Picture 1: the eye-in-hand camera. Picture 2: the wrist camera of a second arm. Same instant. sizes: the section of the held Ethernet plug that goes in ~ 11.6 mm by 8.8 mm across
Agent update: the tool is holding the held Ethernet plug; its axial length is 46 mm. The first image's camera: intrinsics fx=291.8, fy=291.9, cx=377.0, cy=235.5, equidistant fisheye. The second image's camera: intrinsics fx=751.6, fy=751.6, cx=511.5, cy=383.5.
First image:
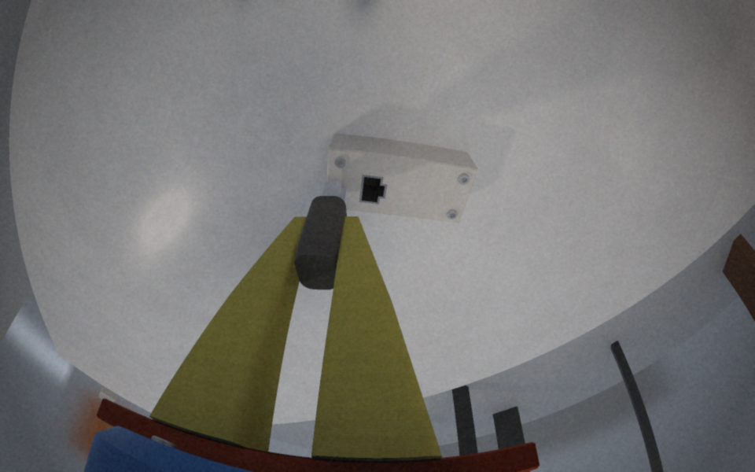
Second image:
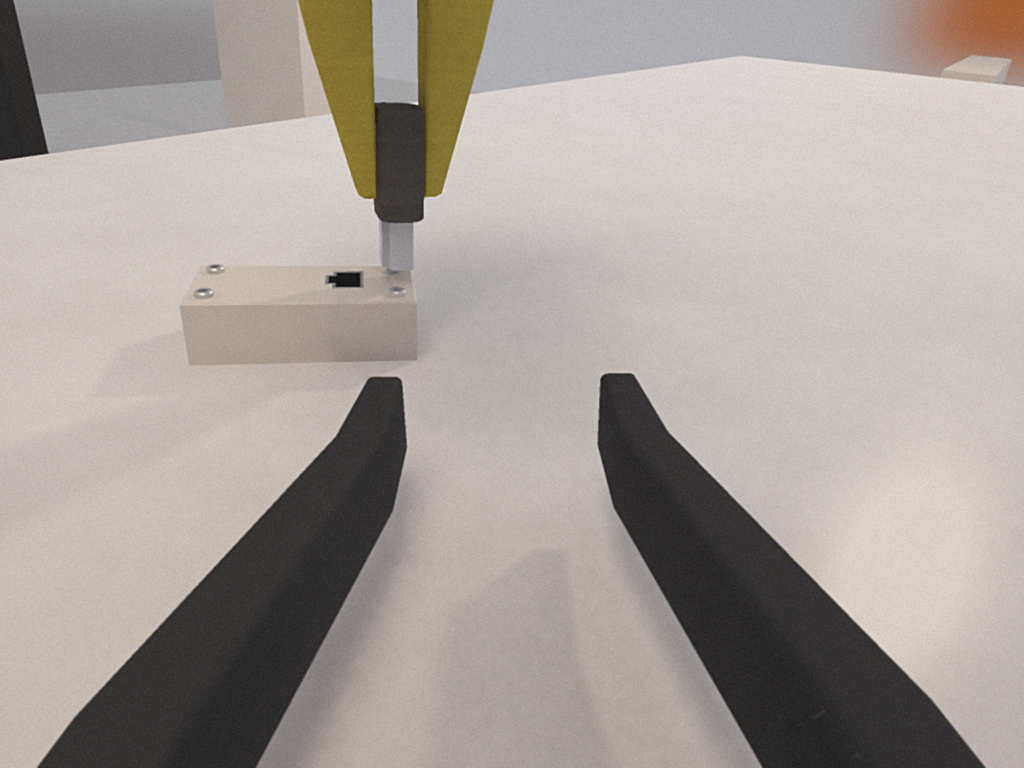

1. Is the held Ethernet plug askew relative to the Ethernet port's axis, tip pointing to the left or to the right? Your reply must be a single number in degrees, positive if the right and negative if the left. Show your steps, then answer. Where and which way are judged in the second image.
Tip at [399, 264]
30 mm back along its center line: [398, 164]
If it were straight, that would be at [397, 164]
The difference has a component of 0.4 px to the right
At about 3.52 px/mm, that's 0.4 / 3.52 = 0.1 mm
Its rear end leans asin(0.1 / 30) = 0° that way
So: 0
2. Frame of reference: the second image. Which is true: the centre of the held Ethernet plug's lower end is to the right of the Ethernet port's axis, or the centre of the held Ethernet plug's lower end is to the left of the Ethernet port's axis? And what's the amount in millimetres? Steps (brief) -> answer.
Tip at [399, 264], Ethernet port at [348, 279]
Gap along the axis ≈ 4.6 mm
Pushed straight in, it lands at [399, 278]
Its miss has a component of 51.2 px to the right
Scale that way ≈ 3.32 px/mm
Offset = 51.2 / 3.32 = 15.4 mm
So: Right, 15.4 mm
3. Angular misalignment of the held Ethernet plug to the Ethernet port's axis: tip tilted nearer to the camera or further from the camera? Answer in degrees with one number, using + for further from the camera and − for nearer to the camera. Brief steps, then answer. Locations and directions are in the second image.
If it were straight, the held Ethernet plug would be seen about 70° from end-on
It's seen about 72° from end-on
Its rear end leans 72 - 70 = 2° further from the camera, so its tip points nearer to the camera
So: -2
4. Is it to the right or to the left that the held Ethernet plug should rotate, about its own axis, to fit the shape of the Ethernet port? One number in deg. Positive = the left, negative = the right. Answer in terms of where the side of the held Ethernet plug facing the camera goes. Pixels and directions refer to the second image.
+8
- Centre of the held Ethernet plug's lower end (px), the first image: [334, 192]
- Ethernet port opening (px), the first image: [370, 189]
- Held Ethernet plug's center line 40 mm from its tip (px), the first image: [319, 260]
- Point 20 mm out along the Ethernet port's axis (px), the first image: [369, 216]
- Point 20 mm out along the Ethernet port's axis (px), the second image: [345, 214]
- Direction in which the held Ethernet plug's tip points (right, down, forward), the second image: [-0.06, 0.89, 0.45]
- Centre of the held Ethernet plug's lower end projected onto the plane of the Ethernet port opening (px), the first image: [336, 187]
